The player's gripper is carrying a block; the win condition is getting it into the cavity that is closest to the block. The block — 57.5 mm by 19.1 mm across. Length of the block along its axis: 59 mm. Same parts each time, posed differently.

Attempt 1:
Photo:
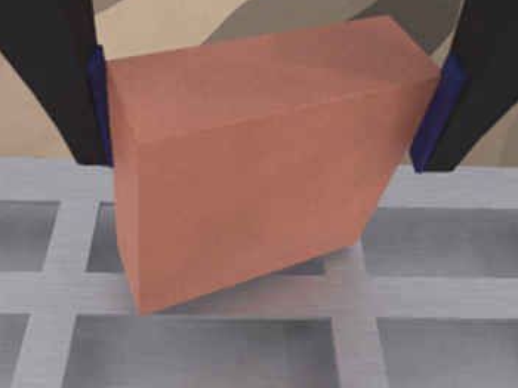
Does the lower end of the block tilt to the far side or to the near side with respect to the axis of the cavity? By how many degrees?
Far side, 1 degree

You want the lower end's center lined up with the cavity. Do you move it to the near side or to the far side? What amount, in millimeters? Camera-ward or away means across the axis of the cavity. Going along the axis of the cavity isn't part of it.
Far side, 5 mm
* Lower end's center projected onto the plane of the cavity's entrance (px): [239, 253]

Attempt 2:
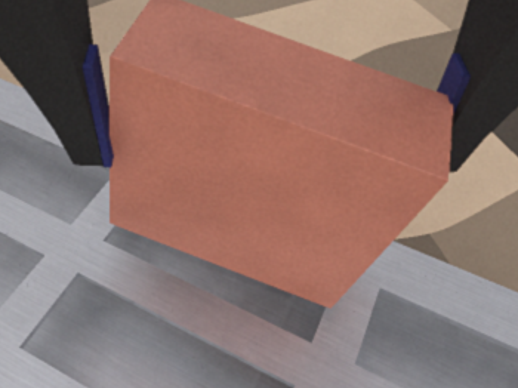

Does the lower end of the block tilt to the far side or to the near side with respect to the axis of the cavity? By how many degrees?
Far side, 6 degrees

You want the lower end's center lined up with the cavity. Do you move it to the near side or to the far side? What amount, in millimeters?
Near side, 1 mm
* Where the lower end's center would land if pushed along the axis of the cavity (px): [229, 251]
